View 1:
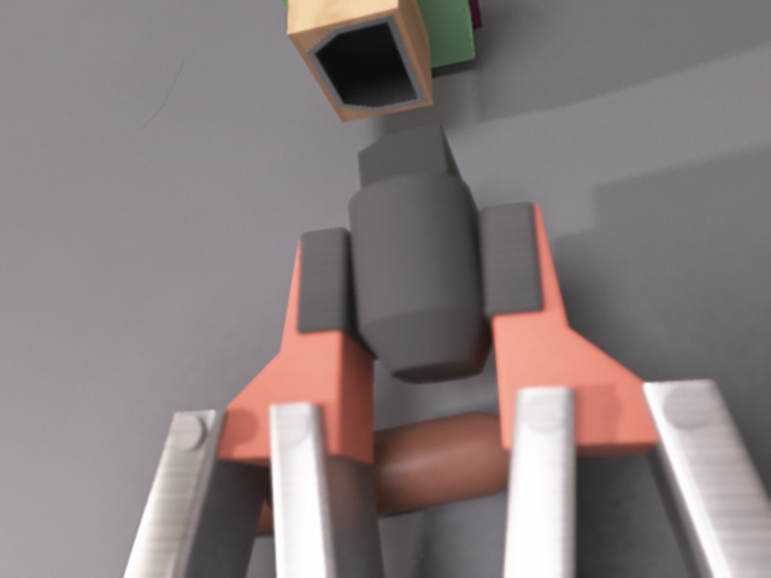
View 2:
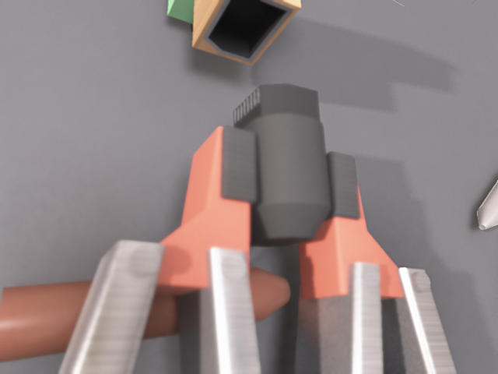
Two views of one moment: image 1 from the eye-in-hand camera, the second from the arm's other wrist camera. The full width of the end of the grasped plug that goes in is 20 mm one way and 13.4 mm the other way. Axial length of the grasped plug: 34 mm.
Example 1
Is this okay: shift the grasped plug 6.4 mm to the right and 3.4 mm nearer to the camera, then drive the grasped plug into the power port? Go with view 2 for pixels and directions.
No. That move goes the wrong way. Swing the grasped plug's back end 5° nearer to the camera, pivoting on its tip. Shift the grasped plug 6.4 mm to the left and 3.4 mm nearer to the camera. Then push it straight in.
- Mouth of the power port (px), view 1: [366, 72]
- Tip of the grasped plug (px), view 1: [411, 163]
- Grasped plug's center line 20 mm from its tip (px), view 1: [426, 282]
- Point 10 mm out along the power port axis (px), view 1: [367, 120]
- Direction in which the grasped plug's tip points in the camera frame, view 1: [-0.10, -0.95, 0.31]
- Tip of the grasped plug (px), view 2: [270, 103]
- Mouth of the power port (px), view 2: [243, 28]
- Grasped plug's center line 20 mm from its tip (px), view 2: [274, 182]
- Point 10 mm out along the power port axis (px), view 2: [243, 61]
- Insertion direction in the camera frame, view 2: [-0.02, -0.94, 0.34]
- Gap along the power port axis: 19.7 mm
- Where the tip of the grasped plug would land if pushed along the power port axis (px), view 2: [268, 37]
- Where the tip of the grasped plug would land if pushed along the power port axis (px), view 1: [406, 62]

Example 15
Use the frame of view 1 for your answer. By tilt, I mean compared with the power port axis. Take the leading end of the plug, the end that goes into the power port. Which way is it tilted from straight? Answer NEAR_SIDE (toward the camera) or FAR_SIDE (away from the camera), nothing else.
NEAR_SIDE
